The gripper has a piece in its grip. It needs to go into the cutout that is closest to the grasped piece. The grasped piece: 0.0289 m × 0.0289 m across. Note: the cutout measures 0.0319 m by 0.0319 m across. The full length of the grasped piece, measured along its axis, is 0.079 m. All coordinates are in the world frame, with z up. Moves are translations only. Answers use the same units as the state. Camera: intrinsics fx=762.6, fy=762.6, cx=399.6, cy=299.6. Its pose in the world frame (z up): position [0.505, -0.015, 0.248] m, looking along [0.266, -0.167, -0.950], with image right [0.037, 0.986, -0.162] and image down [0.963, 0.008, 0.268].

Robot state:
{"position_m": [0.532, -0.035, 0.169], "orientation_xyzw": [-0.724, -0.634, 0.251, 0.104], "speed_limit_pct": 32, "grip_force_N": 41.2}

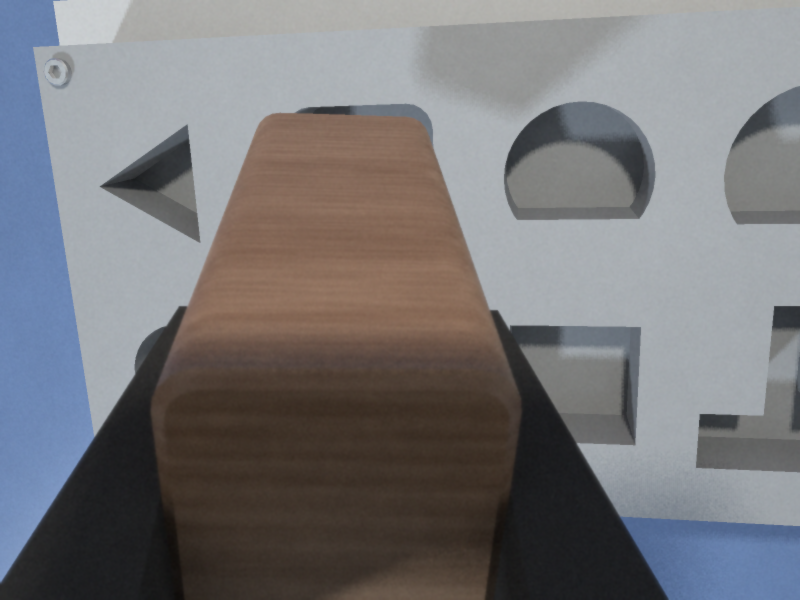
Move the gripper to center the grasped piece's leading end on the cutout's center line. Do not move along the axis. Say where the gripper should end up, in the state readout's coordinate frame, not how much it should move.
[0.533, -0.039, 0.169]
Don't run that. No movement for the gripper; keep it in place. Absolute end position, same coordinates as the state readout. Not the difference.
[0.532, -0.035, 0.169]
